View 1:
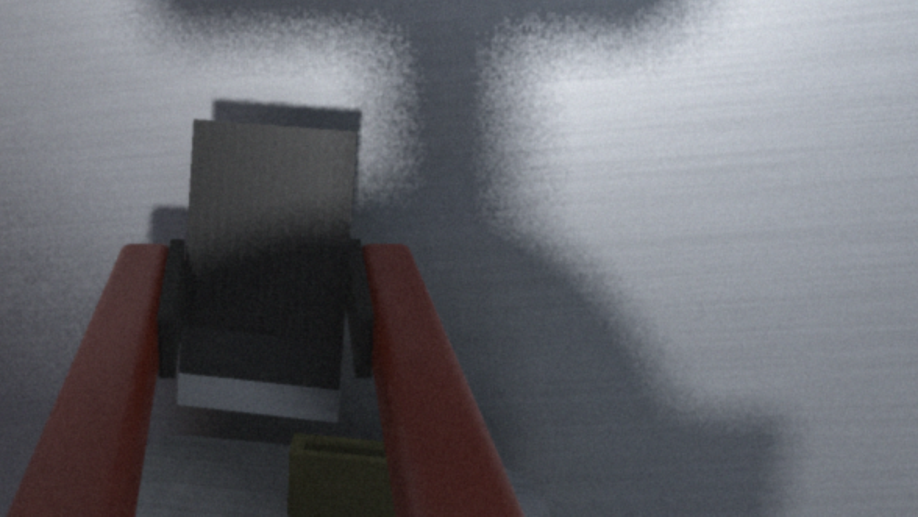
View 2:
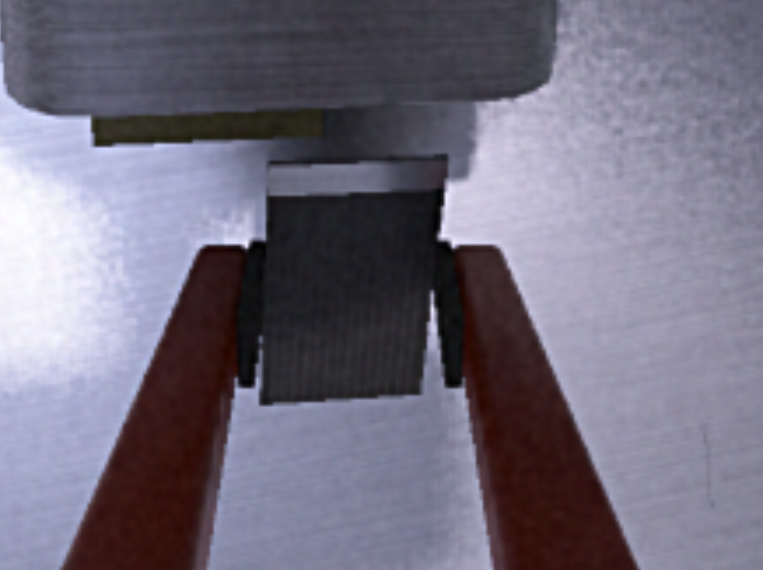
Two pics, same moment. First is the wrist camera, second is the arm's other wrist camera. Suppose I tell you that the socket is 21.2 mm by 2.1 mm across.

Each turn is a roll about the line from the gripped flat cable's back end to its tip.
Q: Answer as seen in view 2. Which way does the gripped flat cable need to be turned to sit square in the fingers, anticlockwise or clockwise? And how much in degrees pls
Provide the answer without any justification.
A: clockwise, 9°
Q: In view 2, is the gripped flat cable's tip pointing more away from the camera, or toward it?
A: toward
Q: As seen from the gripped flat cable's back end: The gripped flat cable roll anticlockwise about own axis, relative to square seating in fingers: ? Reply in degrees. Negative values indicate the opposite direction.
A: -9
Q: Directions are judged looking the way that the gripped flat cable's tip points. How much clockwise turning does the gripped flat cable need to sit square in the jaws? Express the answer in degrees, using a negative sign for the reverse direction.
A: -9
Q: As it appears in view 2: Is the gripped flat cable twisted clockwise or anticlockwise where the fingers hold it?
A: anticlockwise
